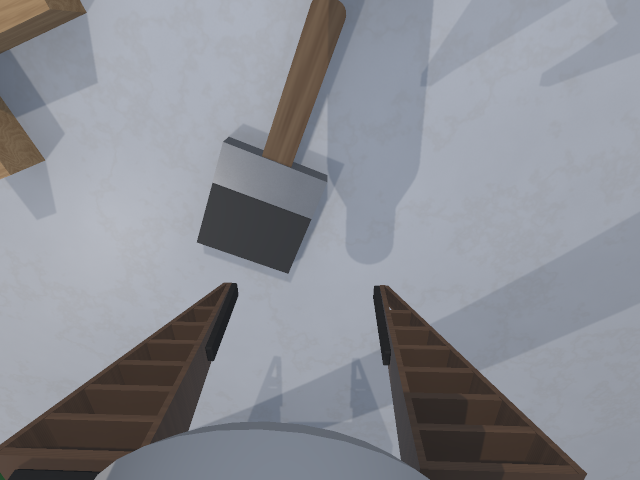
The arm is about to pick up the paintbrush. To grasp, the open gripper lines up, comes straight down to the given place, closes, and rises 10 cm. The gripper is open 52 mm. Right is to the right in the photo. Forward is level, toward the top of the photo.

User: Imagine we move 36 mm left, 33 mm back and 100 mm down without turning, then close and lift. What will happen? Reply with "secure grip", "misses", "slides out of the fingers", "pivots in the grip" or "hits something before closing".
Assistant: hits something before closing

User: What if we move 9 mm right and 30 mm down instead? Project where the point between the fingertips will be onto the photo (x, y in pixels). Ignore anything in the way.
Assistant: (328, 251)

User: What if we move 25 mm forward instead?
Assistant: (304, 232)

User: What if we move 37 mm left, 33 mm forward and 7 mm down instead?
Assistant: (203, 200)

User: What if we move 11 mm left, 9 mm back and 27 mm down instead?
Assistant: (286, 270)

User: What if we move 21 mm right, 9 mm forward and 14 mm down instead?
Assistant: (358, 251)

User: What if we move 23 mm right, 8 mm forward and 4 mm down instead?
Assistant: (365, 267)

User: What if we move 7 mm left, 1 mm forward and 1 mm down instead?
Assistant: (287, 285)

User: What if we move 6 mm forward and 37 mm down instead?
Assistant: (310, 232)
